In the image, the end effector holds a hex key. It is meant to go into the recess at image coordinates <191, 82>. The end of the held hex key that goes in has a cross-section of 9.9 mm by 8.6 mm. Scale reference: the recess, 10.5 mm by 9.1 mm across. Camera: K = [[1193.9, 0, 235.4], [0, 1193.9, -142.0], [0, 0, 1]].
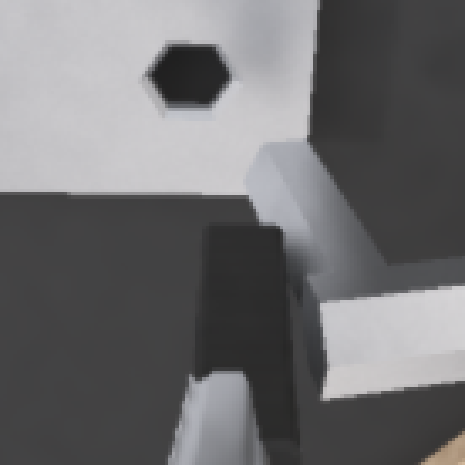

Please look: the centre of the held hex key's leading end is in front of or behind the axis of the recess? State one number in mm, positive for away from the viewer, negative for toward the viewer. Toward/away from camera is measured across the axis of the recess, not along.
+6

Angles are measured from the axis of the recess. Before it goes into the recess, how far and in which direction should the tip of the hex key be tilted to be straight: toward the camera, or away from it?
14° toward the camera

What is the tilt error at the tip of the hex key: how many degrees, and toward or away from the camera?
14° away from the camera

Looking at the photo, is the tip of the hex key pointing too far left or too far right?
It's pointing too far left.

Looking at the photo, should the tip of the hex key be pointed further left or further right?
It should be pointed further right.
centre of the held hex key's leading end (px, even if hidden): (284, 175)
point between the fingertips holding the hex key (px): (380, 259)
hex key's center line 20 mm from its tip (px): (328, 254)
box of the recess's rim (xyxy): [150, 49, 231, 114]
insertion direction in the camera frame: [-0.04, -0.37, 0.93]

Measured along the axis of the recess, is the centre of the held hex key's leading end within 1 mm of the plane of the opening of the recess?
no
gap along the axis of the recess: 12 mm
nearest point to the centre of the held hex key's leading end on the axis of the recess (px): (191, 138)
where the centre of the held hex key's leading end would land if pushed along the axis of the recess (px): (277, 116)
